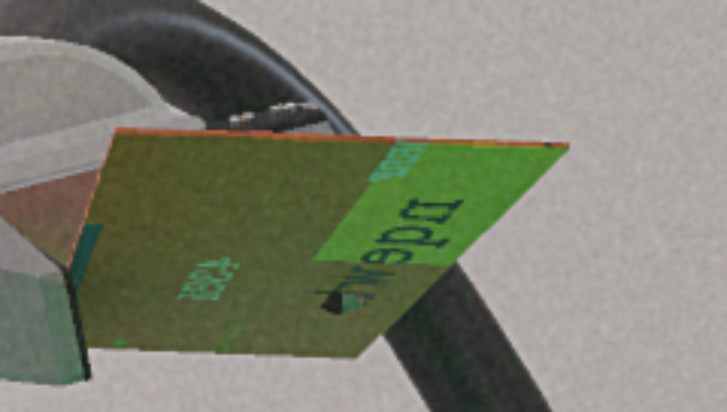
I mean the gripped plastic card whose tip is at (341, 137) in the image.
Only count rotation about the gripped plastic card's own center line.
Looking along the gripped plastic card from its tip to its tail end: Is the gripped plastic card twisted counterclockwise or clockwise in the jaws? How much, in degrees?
clockwise, 17.7°
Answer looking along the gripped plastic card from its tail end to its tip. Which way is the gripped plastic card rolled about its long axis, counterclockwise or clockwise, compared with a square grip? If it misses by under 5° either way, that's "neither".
counterclockwise
